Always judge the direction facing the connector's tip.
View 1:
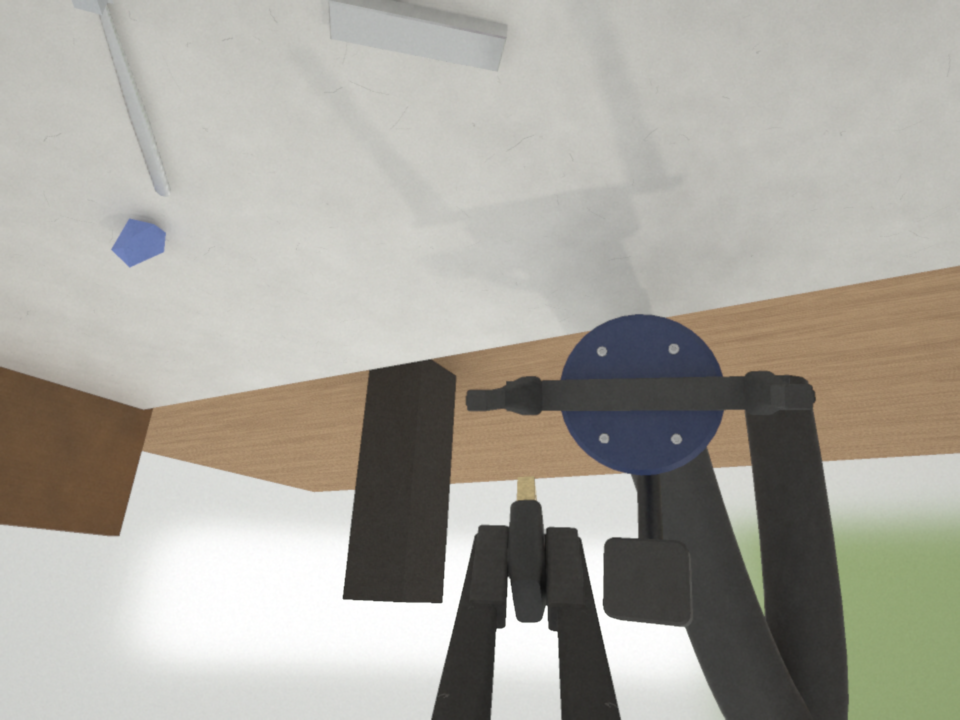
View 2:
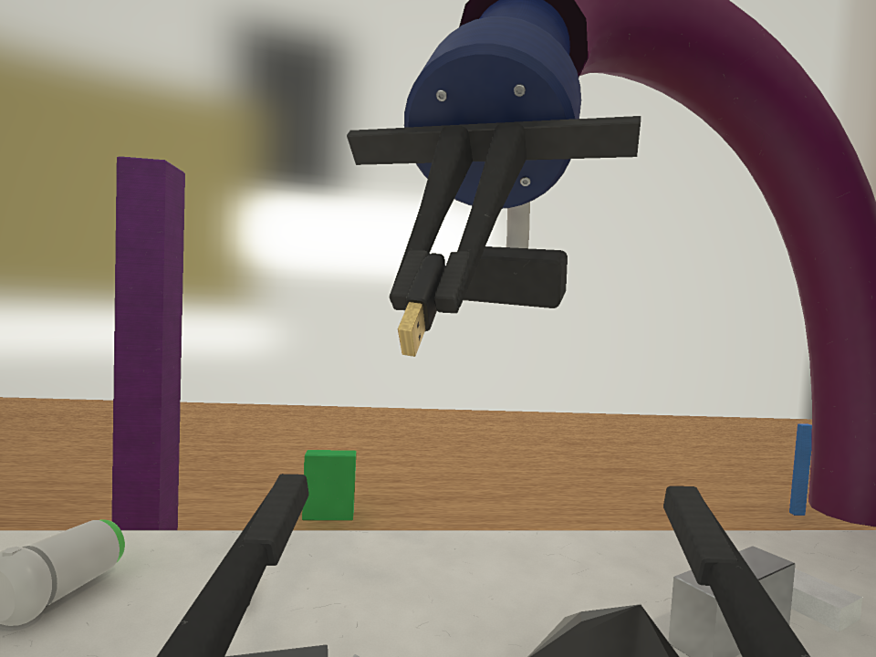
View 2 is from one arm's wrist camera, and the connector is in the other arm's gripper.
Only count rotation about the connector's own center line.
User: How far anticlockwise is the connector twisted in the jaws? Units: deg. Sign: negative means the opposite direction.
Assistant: -6
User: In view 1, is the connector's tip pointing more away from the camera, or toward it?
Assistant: Away
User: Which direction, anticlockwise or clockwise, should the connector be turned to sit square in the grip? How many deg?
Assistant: Anticlockwise, 6 degrees
